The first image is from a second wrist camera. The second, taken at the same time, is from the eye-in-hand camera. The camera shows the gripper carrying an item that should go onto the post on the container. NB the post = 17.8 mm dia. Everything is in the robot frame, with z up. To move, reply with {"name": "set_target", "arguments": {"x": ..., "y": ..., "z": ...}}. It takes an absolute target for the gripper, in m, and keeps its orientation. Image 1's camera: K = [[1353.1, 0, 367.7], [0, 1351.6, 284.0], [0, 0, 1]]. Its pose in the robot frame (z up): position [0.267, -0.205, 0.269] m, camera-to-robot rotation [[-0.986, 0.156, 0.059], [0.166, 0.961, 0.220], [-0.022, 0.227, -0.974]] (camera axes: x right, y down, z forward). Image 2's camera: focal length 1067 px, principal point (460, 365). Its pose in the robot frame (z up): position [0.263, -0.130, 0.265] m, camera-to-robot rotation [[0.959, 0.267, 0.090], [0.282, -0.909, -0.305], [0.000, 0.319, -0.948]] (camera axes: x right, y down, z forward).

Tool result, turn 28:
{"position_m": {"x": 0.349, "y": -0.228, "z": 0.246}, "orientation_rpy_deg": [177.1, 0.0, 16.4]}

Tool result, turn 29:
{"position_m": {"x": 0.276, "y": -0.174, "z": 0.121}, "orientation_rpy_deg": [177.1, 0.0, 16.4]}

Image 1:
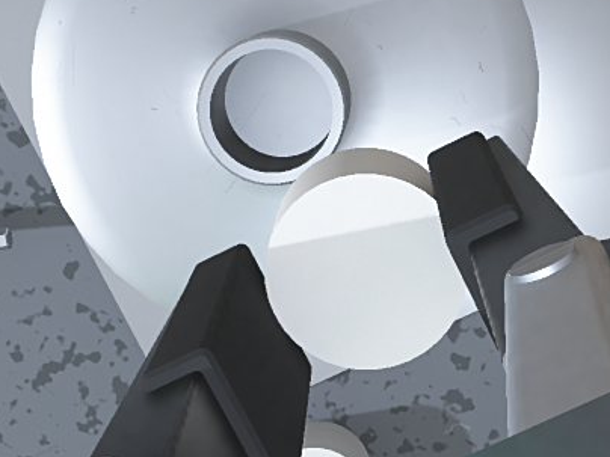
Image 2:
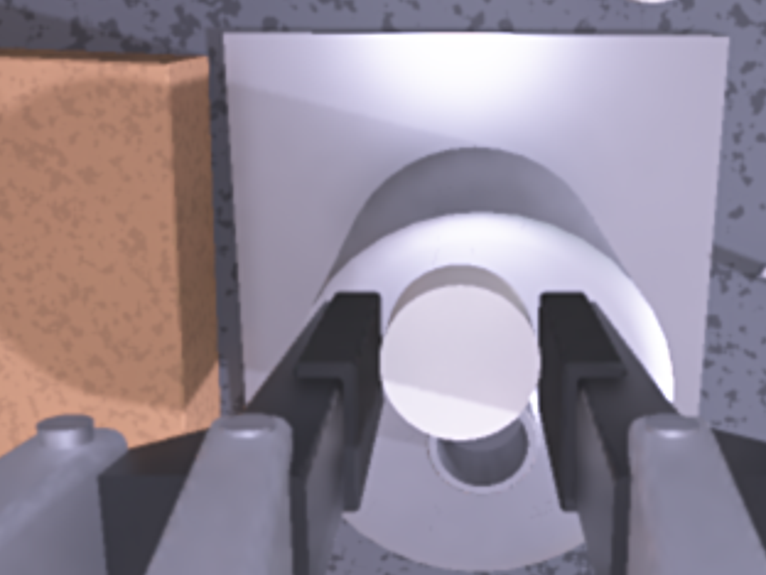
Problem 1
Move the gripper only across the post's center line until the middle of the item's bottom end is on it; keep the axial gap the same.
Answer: {"name": "set_target", "arguments": {"x": 0.285, "y": -0.191, "z": 0.121}}
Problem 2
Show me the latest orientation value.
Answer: [177.1, 0.0, 16.4]
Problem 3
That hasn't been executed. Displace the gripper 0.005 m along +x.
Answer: {"name": "set_target", "arguments": {"x": 0.281, "y": -0.174, "z": 0.121}}
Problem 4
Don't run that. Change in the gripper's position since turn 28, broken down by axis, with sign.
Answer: {"x": -0.073, "y": 0.054, "z": -0.125}
